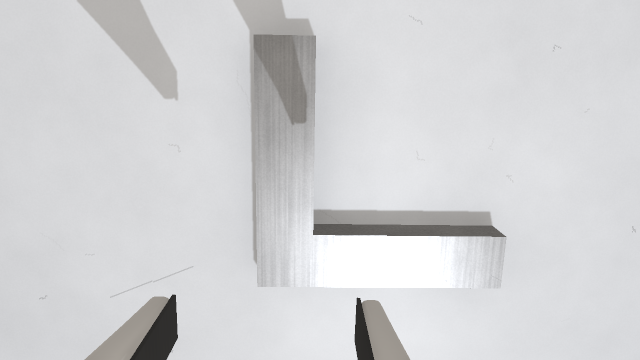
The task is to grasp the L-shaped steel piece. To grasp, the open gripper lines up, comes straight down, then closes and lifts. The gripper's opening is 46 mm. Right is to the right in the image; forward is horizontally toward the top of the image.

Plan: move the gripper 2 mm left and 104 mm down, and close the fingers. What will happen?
It's held firmly, and lifts cleanly.

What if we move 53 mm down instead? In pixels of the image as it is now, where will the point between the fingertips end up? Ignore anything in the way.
(280, 244)

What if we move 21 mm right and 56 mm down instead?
(335, 240)

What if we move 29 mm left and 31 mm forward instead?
(141, 201)

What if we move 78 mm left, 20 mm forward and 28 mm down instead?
(22, 212)

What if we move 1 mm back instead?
(266, 319)

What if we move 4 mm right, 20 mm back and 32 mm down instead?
(288, 322)

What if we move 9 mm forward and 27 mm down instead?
(274, 247)
